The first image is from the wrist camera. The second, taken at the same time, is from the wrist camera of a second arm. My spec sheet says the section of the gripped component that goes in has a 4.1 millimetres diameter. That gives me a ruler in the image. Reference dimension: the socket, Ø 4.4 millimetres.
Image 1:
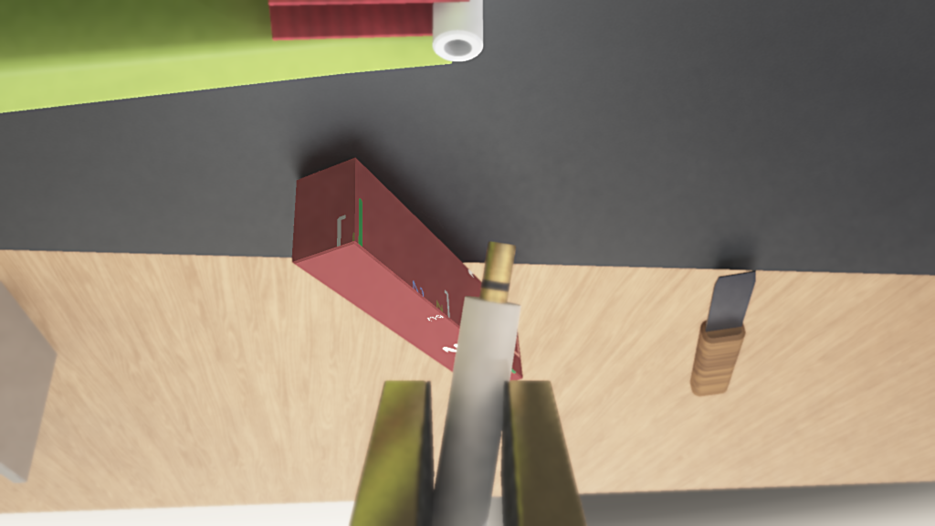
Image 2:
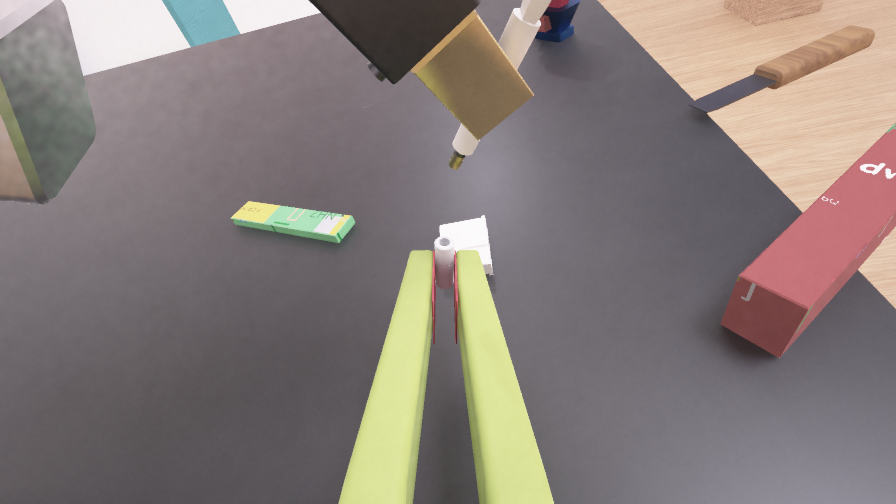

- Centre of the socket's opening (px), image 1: (457, 48)
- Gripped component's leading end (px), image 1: (502, 243)
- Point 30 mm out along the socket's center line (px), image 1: (456, 233)
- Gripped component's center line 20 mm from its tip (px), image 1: (480, 379)
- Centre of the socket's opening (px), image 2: (444, 242)
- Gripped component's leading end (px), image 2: (453, 165)
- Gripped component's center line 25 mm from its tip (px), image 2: (484, 104)
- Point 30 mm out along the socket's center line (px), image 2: (444, 177)
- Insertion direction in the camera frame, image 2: [0.00, 0.69, 0.72]
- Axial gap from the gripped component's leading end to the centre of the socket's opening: 30 mm
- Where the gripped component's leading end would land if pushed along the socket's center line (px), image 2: (453, 229)
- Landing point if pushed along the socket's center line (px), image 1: (499, 66)

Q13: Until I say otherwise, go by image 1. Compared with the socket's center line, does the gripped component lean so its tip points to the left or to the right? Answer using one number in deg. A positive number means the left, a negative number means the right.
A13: -9

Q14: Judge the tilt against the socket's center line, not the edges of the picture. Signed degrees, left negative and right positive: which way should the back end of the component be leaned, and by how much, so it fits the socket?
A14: +9°

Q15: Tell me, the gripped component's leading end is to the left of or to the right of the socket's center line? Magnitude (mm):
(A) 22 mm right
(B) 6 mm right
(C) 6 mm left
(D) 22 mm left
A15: B

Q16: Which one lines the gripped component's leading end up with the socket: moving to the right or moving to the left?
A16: Left

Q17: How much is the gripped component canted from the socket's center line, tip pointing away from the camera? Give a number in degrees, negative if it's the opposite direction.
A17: -19

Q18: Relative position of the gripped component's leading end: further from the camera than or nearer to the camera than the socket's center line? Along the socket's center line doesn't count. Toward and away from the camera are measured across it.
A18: Further

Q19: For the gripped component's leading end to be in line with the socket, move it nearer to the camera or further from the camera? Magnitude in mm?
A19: 5 mm nearer
